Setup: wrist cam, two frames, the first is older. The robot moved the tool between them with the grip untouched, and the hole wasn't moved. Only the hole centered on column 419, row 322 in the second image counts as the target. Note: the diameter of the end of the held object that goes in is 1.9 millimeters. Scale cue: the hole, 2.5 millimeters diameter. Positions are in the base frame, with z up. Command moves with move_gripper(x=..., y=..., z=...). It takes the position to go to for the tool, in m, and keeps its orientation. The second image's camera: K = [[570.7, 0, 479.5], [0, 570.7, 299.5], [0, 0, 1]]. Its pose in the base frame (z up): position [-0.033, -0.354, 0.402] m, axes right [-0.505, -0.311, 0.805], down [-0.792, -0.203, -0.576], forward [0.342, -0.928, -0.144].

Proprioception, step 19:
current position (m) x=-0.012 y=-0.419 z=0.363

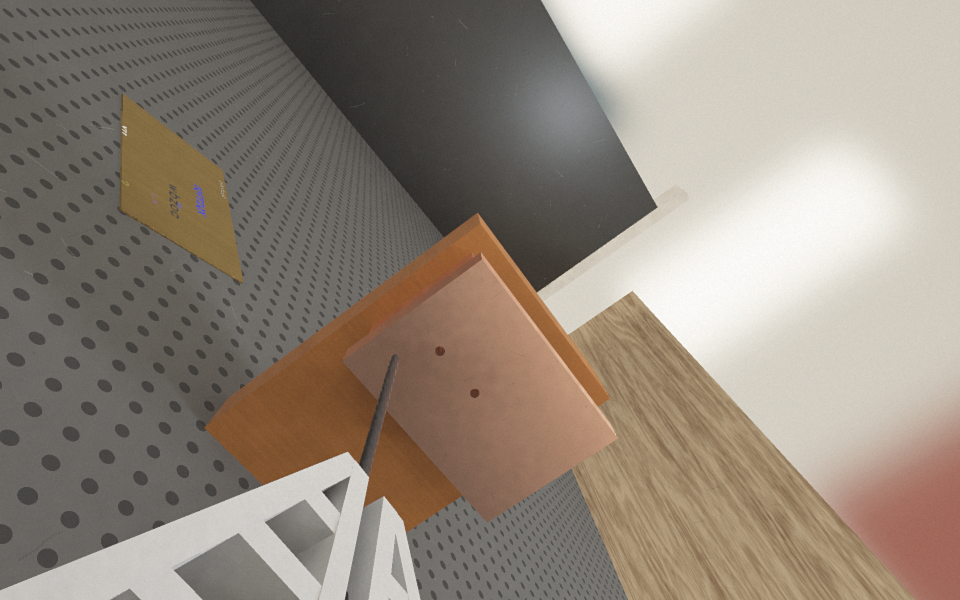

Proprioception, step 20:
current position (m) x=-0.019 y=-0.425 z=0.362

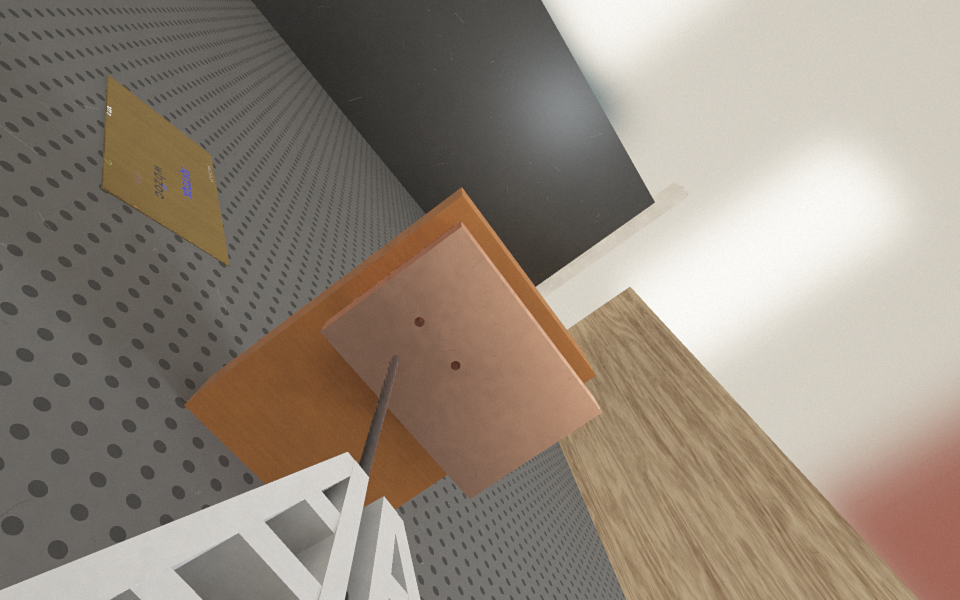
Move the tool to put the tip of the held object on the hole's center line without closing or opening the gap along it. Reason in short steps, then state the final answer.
Now at x=-0.019 y=-0.425 z=0.362
Move by x=0.000 y=0.000 z=0.005
x: -0.019 + 0.000 = -0.019
y: -0.425 + 0.000 = -0.425
z: 0.362 + 0.005 = 0.367
So: move_gripper(x=-0.019, y=-0.425, z=0.367)
